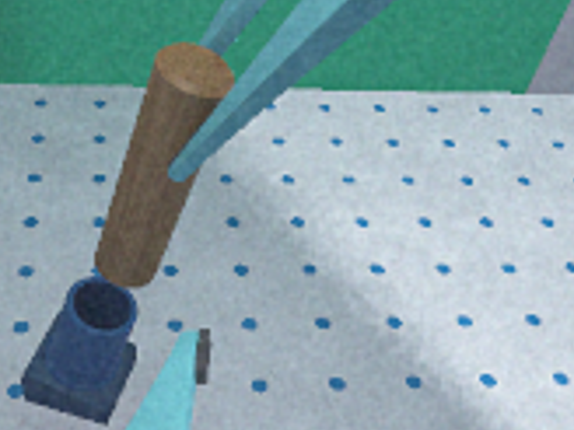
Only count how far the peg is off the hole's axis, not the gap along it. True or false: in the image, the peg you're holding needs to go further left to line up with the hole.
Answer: True
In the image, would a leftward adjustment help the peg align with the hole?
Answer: Yes
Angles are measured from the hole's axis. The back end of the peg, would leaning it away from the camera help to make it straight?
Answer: No
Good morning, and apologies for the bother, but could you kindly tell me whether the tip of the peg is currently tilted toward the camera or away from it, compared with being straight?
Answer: Toward
